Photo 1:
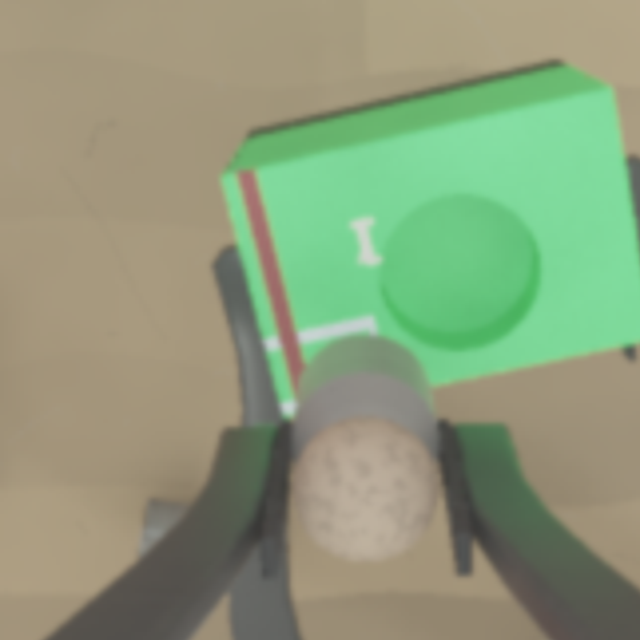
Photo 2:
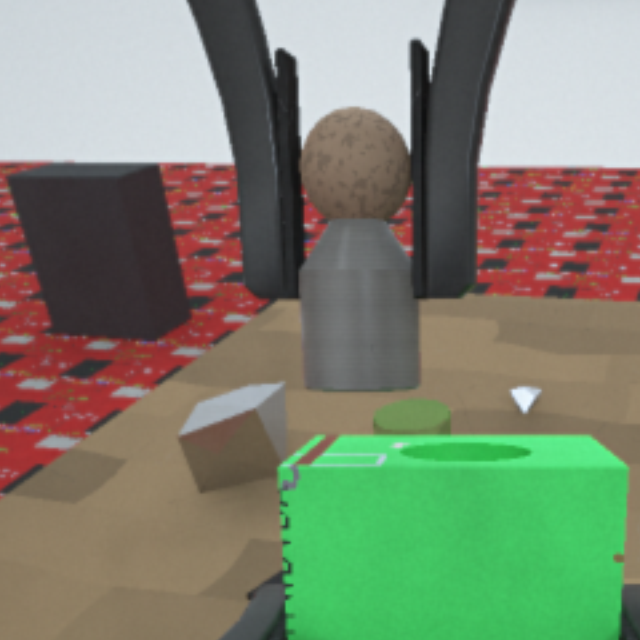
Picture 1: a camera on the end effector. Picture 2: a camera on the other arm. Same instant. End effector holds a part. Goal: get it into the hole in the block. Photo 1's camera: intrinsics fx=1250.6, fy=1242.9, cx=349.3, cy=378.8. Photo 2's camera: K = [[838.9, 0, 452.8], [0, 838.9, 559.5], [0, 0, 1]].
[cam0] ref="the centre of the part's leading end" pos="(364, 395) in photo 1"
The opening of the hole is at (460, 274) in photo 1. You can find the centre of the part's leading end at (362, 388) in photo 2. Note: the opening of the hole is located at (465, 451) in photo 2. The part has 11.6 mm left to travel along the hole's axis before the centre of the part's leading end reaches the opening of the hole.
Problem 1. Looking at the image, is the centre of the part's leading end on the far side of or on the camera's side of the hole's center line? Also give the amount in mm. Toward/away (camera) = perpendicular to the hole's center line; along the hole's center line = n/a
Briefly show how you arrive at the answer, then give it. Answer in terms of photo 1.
Photo 1: leading end at (364, 395), hole at (460, 274)
Photo 2: leading end at (362, 388), hole at (465, 451)
Let g be the gap along the axis, d the offset away from photo 1's camera, and s the offset to the right in photo 1
s ≈ -15.6 mm
In photo 1 it looks 11.8 mm out along the axis: 0.25 g + 0.95 d + 0.17 s = 11.8
In photo 2 it looks 9.9 mm out along the axis: 0.99 g - 0.14 d - 0.01 s = 9.9
Solving: g = 11.6 mm, d = 12.2 mm
So: Far side, 12.2 mm
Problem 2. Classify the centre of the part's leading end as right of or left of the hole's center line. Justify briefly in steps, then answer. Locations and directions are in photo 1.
Leading end at (364, 395), hole at (460, 274)
Gap along the axis ≈ 11.6 mm
Pushed straight in, it lands at (364, 369)
Its miss has a component of 108.9 px left
Scale that way ≈ 6.98 px/mm
Offset = 108.9 / 6.98 = 15.6 mm
So: Left
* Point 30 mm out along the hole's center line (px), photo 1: (479, 334)
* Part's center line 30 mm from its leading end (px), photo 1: (365, 483)
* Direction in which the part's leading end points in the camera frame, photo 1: [0.01, -0.32, 0.95]
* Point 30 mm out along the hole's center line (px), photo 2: (466, 269)
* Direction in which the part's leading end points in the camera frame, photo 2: [0.00, 0.96, 0.27]
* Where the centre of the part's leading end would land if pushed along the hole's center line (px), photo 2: (364, 461)
